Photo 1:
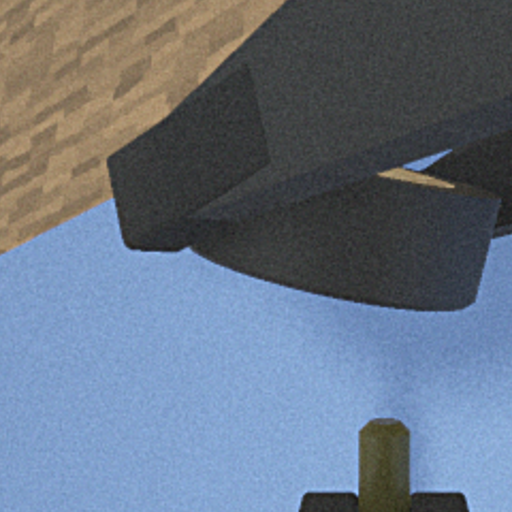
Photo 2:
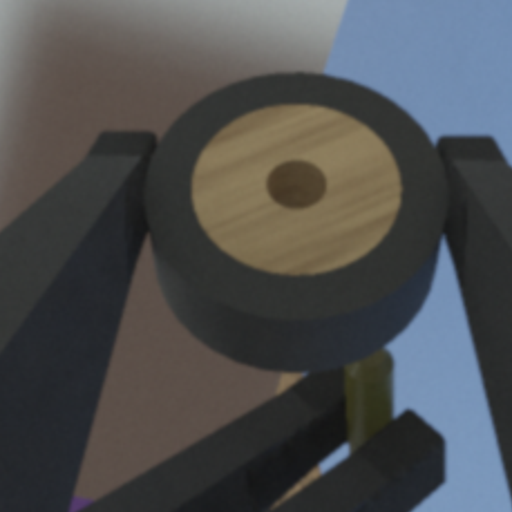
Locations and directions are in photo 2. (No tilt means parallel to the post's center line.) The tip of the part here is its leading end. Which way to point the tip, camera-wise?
Toward the camera.
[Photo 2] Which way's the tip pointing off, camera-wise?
Away from the camera.
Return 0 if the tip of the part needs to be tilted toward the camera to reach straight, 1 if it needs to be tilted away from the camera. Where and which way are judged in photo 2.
0
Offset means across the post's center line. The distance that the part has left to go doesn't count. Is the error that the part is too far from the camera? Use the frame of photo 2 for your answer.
Yes
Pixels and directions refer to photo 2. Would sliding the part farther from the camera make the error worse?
Yes
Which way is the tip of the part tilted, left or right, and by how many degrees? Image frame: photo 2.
Left, 3 degrees
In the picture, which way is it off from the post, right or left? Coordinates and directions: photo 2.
left
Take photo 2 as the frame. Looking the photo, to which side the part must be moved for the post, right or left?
Right
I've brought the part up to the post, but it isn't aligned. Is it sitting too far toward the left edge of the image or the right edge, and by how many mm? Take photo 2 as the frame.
The left edge, 9.8 mm
